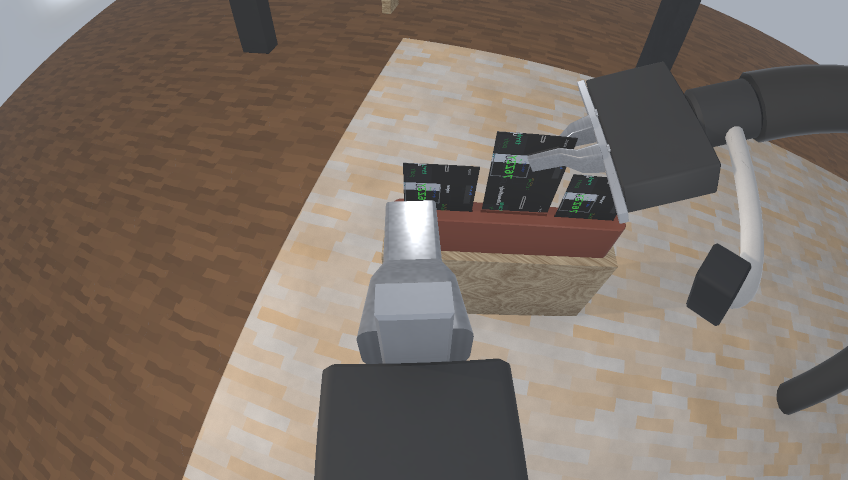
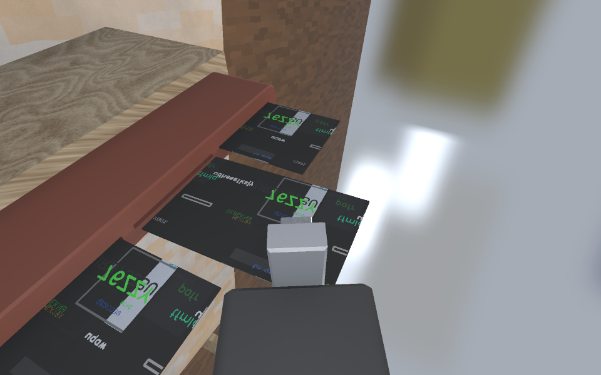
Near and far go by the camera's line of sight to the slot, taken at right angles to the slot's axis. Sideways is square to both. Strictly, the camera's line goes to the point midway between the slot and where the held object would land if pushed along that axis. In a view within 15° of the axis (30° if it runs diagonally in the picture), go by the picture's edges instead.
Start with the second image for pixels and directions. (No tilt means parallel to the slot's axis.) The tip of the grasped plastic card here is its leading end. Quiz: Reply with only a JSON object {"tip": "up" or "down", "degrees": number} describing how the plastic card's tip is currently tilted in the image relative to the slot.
{"tip": "down", "degrees": 2}

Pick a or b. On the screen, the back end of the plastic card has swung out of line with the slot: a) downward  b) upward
b
